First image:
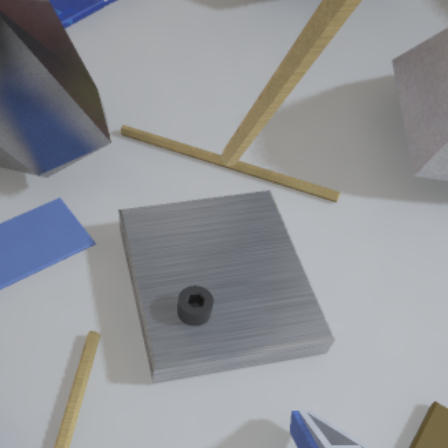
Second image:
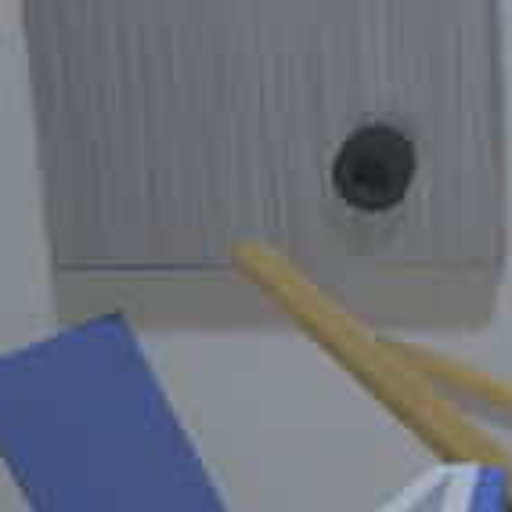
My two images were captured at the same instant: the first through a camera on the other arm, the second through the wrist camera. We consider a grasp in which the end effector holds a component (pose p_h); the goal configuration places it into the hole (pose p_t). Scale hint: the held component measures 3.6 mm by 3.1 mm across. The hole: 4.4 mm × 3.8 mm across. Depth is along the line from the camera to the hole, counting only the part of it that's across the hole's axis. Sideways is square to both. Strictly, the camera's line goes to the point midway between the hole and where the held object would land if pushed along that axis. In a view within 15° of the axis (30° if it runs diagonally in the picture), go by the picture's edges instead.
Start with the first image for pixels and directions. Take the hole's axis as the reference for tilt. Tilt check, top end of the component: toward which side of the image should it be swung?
Left
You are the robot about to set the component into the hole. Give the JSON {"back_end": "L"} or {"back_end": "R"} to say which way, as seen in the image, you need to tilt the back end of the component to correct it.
{"back_end": "L"}
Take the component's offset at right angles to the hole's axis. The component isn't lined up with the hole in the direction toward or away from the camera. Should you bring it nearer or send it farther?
Nearer
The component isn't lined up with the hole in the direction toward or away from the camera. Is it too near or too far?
Too far
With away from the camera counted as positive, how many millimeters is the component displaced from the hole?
6.4 mm
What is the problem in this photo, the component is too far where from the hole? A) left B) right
B
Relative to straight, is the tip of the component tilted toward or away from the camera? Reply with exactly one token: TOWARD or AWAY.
AWAY
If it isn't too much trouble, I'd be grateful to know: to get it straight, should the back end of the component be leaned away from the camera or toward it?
Away
